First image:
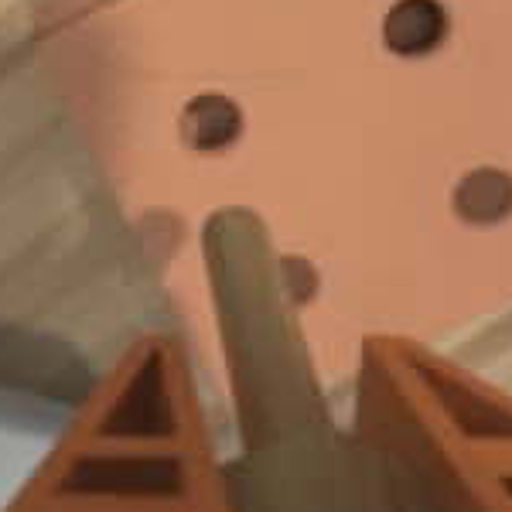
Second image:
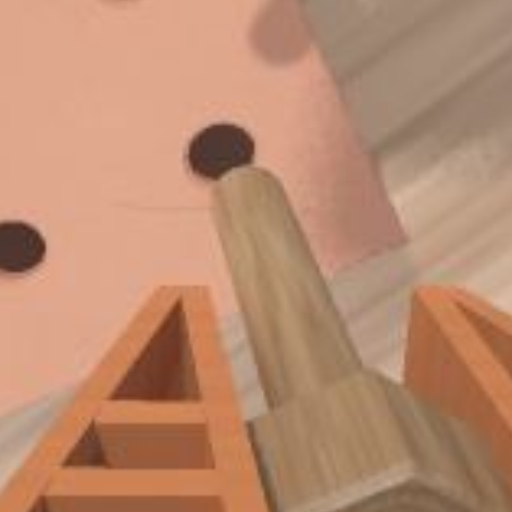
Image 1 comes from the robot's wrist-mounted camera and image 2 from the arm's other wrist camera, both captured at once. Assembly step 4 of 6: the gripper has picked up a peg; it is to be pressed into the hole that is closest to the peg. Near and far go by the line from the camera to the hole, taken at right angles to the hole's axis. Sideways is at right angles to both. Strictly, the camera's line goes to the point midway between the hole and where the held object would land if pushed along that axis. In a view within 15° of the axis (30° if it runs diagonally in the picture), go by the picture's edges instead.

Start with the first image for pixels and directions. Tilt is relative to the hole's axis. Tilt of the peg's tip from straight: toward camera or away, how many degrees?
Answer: Toward, 2°

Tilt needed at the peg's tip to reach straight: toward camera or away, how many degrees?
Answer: Away, 2°

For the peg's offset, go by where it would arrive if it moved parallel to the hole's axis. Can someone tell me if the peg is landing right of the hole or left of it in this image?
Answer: It's landing left of it.

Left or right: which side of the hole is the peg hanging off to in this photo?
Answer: left
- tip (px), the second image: (247, 201)
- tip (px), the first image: (234, 236)
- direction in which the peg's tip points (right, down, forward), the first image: [0.03, -0.39, 0.92]
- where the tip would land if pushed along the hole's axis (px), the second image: (223, 115)

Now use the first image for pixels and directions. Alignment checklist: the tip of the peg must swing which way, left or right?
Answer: left

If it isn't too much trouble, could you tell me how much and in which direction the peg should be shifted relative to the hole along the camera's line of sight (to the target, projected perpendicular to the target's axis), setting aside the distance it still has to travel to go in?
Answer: 4.0 mm toward the camera

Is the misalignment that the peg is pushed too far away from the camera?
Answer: Yes
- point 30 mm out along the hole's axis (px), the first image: (259, 256)
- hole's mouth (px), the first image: (209, 125)
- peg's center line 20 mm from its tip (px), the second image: (295, 332)
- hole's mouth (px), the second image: (223, 158)
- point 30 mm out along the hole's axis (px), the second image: (271, 337)
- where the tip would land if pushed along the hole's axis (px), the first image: (209, 163)
